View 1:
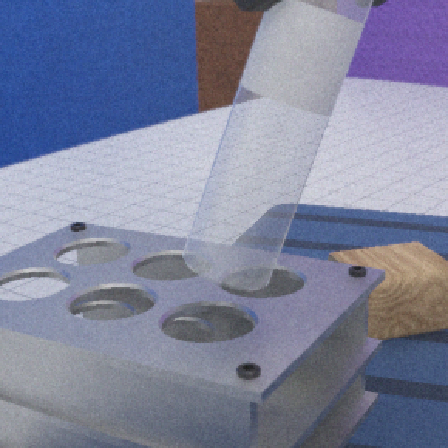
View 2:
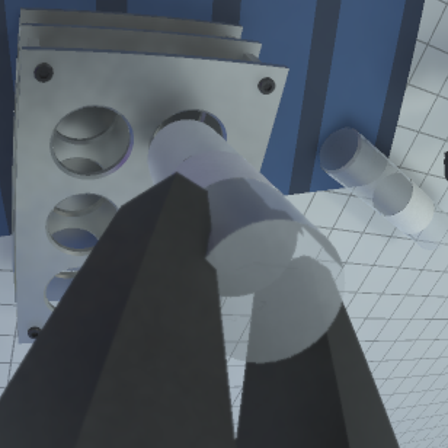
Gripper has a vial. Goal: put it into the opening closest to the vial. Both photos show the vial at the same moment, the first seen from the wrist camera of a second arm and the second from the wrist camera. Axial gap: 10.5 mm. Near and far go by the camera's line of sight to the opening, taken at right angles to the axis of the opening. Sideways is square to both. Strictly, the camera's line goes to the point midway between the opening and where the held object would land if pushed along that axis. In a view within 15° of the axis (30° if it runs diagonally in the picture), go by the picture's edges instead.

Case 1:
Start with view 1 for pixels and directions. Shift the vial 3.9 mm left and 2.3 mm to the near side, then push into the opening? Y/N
No. Tilt the vial's tail end 20.1 deg left, pivoting on its tip. Then make that move, and push it straight in.
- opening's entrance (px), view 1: (208, 320)
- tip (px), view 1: (224, 271)
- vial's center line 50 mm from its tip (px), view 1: (302, 51)
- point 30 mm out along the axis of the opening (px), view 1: (202, 188)
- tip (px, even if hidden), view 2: (186, 157)
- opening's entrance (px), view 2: (188, 145)
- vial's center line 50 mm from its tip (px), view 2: (224, 219)
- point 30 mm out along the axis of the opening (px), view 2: (223, 208)
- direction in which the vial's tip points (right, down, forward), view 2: [-0.17, -0.37, 0.91]
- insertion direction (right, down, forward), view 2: [-0.29, -0.63, 0.72]
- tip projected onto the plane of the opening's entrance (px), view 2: (175, 137)
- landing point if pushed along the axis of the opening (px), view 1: (226, 315)

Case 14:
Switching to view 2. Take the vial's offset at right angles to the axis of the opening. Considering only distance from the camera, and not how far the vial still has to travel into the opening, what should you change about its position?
Move it farther from the camera
